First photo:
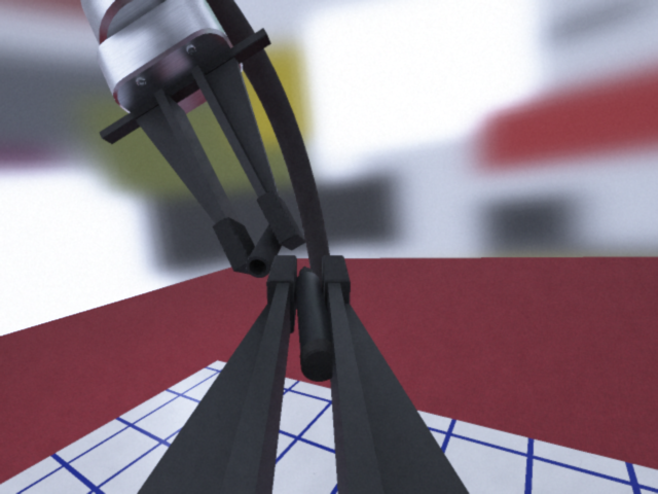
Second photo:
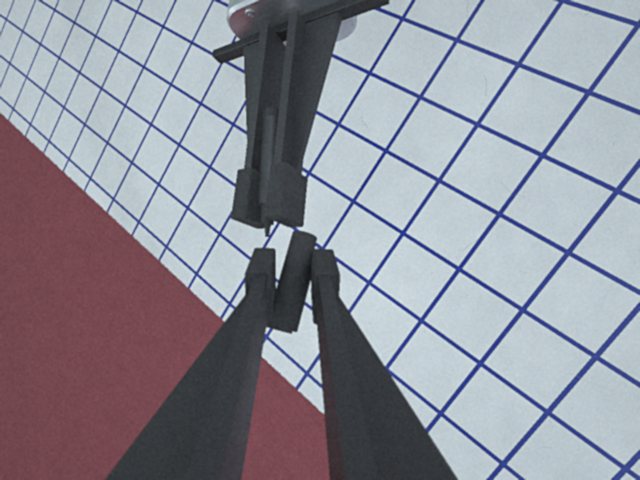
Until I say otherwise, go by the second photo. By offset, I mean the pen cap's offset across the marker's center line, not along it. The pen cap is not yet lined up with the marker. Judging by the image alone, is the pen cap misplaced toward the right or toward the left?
Toward the right

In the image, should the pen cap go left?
Yes

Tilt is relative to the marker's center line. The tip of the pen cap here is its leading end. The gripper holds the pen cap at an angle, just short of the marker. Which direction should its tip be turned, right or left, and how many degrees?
Left, 14.2 degrees

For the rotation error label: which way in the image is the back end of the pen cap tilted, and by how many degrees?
Left, 14.2°

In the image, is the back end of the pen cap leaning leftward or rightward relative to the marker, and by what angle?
Leftward, 14.2°

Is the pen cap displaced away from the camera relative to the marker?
No
